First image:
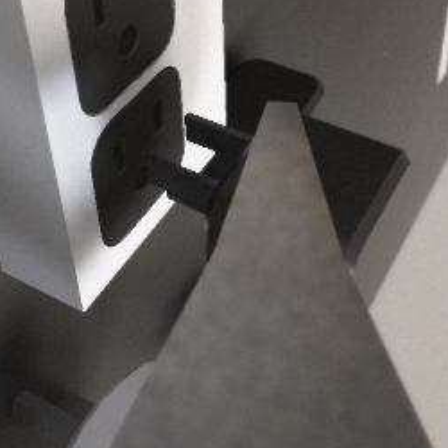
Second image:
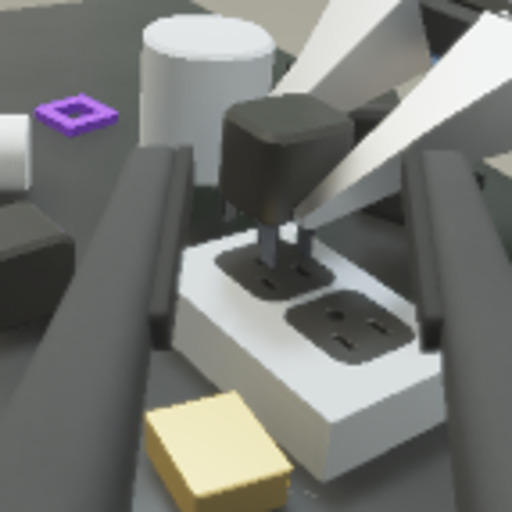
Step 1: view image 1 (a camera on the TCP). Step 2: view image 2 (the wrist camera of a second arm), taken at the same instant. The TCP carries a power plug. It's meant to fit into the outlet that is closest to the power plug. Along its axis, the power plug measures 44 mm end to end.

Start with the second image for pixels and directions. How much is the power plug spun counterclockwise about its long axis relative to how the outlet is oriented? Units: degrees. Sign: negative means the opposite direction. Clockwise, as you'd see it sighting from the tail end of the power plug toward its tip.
0
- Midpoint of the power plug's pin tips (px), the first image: [169, 165]
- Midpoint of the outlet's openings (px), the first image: [142, 156]
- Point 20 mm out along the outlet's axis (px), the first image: [231, 192]
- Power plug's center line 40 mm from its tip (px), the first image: [361, 243]
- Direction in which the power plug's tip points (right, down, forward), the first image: [-0.89, -0.29, 0.35]
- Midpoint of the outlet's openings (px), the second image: [274, 268]
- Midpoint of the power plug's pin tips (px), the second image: [275, 251]
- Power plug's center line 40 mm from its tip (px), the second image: [288, 124]
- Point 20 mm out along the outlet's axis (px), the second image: [280, 208]
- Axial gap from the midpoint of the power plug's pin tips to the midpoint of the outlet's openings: 6.0 mm
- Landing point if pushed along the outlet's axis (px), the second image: [273, 268]
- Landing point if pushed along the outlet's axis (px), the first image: [143, 155]
